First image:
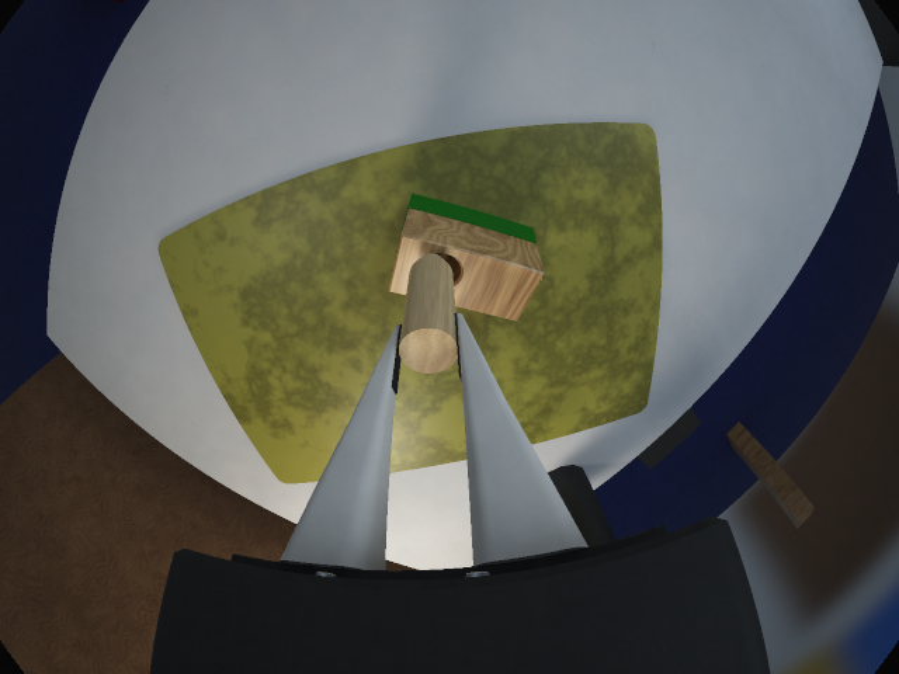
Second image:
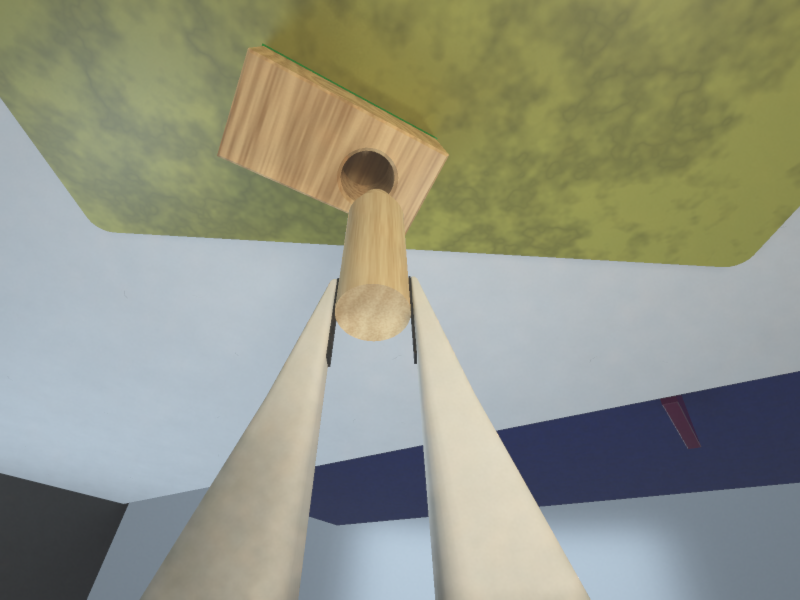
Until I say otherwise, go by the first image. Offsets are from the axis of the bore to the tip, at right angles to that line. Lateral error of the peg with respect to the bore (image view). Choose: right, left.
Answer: Left

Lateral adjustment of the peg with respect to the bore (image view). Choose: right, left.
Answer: Right

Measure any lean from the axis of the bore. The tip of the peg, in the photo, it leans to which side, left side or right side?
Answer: left

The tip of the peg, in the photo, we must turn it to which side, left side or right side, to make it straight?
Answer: right

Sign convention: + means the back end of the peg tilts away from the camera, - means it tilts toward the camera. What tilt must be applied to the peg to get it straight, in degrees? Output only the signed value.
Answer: +8

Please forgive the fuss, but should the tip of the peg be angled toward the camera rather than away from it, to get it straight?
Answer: Yes

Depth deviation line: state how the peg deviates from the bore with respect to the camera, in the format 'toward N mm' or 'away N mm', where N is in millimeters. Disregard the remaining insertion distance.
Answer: toward 9.1 mm

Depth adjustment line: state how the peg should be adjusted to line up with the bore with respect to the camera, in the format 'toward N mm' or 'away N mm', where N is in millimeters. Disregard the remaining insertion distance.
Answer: away 9.1 mm
